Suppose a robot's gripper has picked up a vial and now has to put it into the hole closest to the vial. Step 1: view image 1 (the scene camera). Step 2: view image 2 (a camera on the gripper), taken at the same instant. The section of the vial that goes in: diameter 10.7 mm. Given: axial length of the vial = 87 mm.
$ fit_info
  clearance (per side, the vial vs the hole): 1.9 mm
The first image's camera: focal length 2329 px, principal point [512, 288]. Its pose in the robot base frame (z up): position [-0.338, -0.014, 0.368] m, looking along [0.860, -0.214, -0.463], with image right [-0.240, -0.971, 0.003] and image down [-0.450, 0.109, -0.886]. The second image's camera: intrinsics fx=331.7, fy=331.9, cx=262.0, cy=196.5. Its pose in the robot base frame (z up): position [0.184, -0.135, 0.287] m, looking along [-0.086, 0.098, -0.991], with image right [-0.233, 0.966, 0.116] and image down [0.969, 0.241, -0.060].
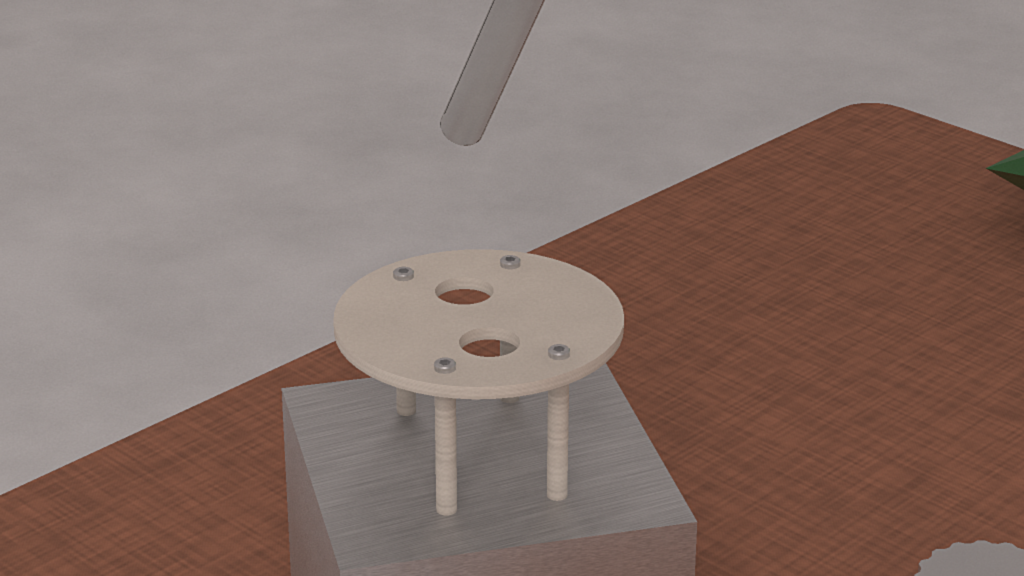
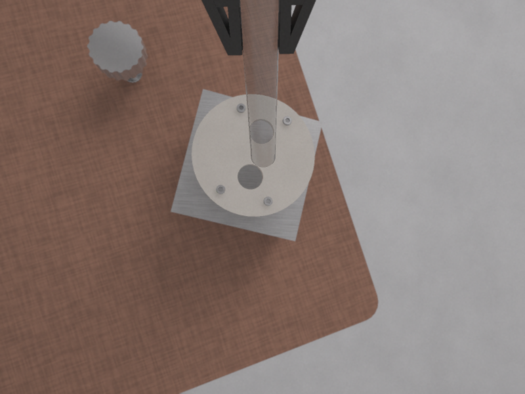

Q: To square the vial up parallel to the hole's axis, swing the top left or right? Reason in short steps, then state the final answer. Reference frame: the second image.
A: Tip at [263, 158]
50 mm back along its center line: [260, 58]
If it were straight, that would be at [284, 127]
The difference has a component of 20.3 px left
At about 3.37 px/mm, that's 20.3 / 3.37 = 6.0 mm
Its top leans asin(6.0 / 50) = 7° that way, so its tip points right
Final answer: Right

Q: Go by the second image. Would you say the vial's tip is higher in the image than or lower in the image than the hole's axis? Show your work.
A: Tip at [263, 158], hole at [250, 176]
Gap along the axis ≈ 44.4 mm
Pushed straight in, it lands at [254, 172]
Its miss has a component of 4.7 px up in the image
Scale that way ≈ 1.76 px/mm
Offset = 4.7 / 1.76 = 2.7 mm
Final answer: Higher

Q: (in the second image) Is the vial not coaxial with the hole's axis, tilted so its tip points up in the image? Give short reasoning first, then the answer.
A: Tip at [263, 158]
50 mm back along its center line: [260, 58]
If it were straight, that would be at [284, 127]
The difference has a component of 75.2 px up in the image
At about 3.33 px/mm, that's 75.2 / 3.33 = 22.6 mm
Its top leans asin(22.6 / 50) = 27° that way, so its tip points down in the image
Final answer: No
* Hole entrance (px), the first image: [464, 290]
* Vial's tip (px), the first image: [460, 130]
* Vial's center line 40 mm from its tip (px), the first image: [514, 10]
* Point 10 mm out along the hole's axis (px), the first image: [464, 254]
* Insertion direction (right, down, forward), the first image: [0.00, 0.89, 0.46]
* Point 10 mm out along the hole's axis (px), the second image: [251, 174]
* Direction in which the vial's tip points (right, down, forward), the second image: [0.02, 0.50, 0.86]
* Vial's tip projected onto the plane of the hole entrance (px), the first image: [461, 297]

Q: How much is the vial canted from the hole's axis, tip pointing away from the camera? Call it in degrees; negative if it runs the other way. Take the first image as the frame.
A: 22

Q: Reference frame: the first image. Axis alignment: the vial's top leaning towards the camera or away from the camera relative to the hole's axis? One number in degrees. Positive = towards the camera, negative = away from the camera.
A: 22
